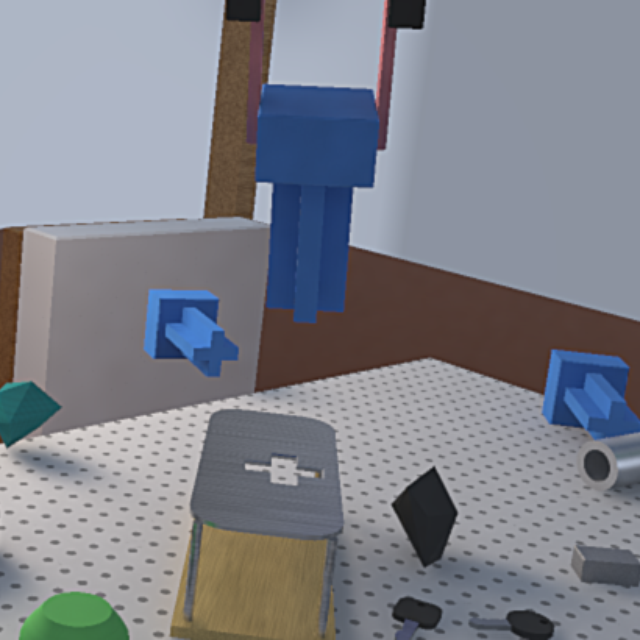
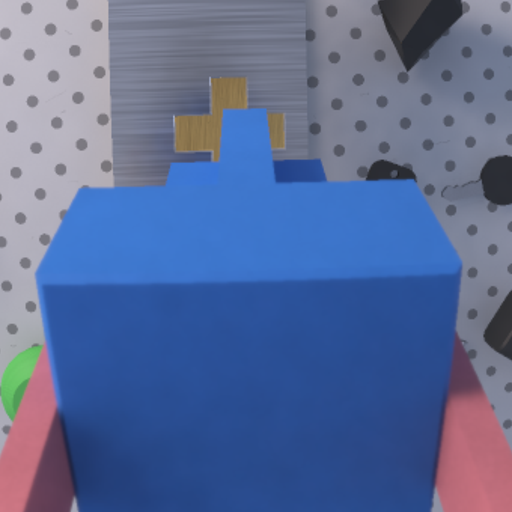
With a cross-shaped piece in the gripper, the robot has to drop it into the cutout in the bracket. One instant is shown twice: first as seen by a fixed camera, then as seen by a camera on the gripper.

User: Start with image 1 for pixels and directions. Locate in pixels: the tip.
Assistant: (304, 305)

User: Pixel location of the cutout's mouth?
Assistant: (283, 468)

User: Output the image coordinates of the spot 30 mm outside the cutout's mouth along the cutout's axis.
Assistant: (290, 414)

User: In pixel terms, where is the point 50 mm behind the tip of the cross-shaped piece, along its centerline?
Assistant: (311, 211)

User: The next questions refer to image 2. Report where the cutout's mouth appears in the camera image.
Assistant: (230, 132)

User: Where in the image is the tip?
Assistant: (246, 180)

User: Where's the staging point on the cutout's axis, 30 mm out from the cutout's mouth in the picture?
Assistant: (233, 138)

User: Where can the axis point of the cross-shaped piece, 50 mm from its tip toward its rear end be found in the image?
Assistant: (248, 268)

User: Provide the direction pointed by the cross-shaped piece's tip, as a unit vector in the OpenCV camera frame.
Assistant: [-0.02, -0.34, 0.94]

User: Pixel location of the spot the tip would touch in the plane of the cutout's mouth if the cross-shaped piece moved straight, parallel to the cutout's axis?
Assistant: (231, 149)

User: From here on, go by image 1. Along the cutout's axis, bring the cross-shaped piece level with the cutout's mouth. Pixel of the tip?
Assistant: (284, 473)

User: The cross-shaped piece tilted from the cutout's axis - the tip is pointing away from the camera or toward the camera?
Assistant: away

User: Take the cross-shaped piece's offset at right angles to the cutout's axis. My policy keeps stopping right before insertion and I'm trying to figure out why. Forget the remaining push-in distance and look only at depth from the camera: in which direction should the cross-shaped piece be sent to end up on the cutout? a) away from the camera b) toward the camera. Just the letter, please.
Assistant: a

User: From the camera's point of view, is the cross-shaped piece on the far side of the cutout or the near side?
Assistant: The near side
